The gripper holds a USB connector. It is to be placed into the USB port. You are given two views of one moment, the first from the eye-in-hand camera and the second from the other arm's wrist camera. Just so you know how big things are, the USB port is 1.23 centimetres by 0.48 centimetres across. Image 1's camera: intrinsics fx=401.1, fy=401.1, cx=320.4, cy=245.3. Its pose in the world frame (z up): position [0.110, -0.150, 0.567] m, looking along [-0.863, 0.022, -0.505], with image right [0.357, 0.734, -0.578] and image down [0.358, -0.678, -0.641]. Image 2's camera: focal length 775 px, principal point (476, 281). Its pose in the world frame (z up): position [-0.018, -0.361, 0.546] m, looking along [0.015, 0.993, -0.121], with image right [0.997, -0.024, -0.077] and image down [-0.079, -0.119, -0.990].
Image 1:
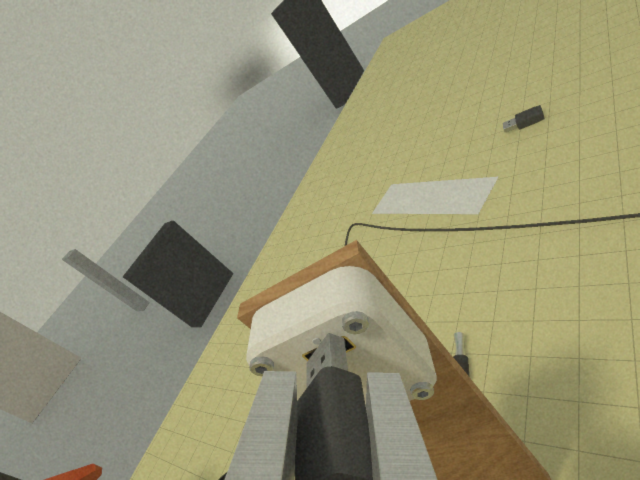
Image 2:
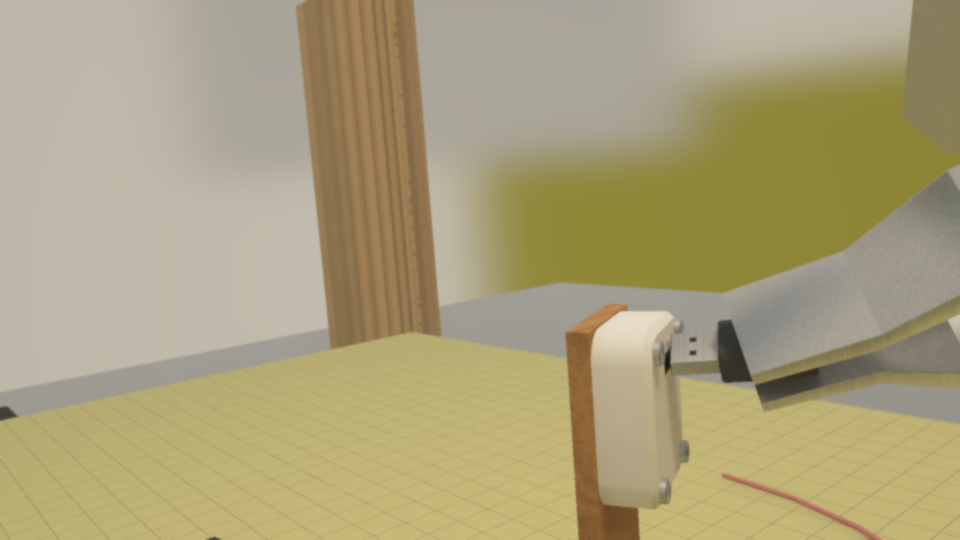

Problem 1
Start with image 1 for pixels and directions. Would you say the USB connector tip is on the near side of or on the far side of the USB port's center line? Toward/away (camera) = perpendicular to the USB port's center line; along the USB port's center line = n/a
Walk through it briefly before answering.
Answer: Image 1: tip at (324, 350), USB port at (328, 351)
Image 2: tip at (671, 354), USB port at (668, 360)
Let g be the gap along the axis, d the offset away from image 1's camera, and s the offset to the right in image 1
s ≈ -1.0 mm
In image 1 it looks -0.2 mm out along the axis: 0.79 g + 0.61 d = -0.2
In image 2 it looks -1.6 mm across the axis (down is positive): 0.94 d + 0.34 s = -1.6
Solving: g = 0.8 mm, d = -1.3 mm
Answer: near side
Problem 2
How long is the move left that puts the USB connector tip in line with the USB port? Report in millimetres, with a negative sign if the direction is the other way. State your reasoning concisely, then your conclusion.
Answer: Tip at (324, 350), USB port at (328, 351)
Gap along the axis ≈ 0.8 mm
Pushed straight in, it lands at (324, 348)
Its miss has a component of 4.0 px left
Scale that way ≈ 3.98 px/mm
Offset = 4.0 / 3.98 = 1.0 mm
Answer: -1.0
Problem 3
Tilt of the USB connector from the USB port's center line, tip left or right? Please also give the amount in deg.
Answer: left, 2°
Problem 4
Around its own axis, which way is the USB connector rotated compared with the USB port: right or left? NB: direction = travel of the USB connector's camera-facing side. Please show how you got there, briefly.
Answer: Across its tip, its midline runs from (316, 347) to (332, 353)
Matched to the USB port, that would run from (319, 345) to (329, 355)
So it's rolled about 27° left
Answer: left
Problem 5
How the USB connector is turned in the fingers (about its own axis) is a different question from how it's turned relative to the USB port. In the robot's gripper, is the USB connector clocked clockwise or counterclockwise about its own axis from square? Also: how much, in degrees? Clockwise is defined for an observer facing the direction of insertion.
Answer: clockwise, 28°
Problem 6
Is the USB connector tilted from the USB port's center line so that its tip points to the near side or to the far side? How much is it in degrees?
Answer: far side, 6°
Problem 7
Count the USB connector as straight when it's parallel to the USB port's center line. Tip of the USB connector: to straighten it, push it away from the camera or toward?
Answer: Toward
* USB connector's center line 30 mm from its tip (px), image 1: (333, 472)
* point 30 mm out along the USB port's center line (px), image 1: (332, 479)
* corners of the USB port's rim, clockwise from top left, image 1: (303, 355), (344, 336), (354, 347), (314, 364)
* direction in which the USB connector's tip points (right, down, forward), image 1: [-0.04, -0.53, 0.85]
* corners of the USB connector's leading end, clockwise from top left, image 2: (670, 333), (673, 346), (672, 376), (669, 362)
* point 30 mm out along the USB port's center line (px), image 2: (793, 363)
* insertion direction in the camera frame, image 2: [-0.91, 0.02, 0.41]
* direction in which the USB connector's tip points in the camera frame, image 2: [-0.94, 0.10, 0.34]
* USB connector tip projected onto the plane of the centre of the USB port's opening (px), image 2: (668, 354)
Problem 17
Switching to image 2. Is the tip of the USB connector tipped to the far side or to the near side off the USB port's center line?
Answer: near side
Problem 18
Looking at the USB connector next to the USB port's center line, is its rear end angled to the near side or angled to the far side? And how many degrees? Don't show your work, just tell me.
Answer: far side, 4°
